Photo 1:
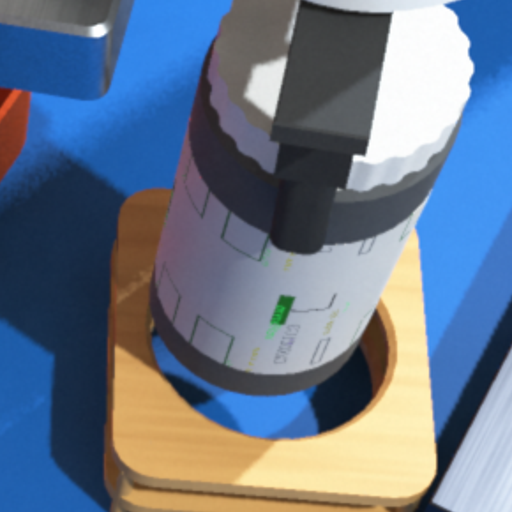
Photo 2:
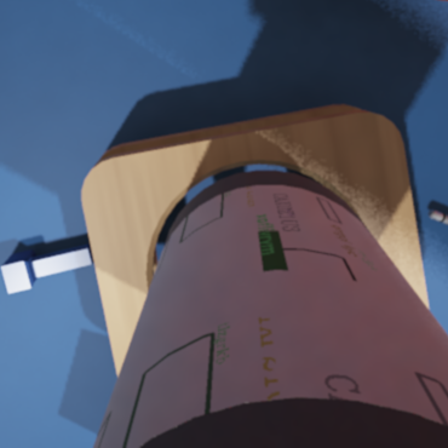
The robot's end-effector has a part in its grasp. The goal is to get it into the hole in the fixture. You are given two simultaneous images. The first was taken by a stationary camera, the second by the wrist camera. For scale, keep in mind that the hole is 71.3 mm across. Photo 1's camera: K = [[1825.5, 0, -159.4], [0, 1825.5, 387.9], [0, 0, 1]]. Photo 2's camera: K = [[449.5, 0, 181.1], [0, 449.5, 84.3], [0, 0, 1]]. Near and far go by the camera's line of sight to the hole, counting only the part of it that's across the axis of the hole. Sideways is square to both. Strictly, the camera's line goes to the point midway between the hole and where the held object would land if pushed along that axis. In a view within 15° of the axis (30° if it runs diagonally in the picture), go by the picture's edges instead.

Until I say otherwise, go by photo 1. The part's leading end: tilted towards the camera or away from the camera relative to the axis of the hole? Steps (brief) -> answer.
Leading end at (255, 303)
30 mm back along its center line: (273, 252)
If it were straight, that would be at (274, 242)
The difference has a component of 9.8 px towards the camera
At about 2.81 px/mm, that's 9.8 / 2.81 = 3.5 mm
Its rear end leans asin(3.5 / 30) = 7° that way, so its leading end points away from the camera
=> Away
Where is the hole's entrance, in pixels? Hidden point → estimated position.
(270, 334)
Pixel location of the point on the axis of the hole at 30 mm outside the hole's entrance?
(290, 275)
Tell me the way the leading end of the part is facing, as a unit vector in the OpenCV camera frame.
[0.03, 0.43, 0.90]
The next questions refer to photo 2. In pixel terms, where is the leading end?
(267, 271)
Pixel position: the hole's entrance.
(259, 272)
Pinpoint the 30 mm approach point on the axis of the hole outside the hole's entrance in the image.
(280, 326)
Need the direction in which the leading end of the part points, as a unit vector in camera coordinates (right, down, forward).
[0.11, -0.08, 0.99]
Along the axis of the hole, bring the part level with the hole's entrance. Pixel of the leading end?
(258, 251)
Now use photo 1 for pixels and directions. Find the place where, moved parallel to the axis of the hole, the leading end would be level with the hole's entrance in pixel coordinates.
(246, 330)
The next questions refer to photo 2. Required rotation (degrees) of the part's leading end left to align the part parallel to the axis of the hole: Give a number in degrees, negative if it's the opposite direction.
+7
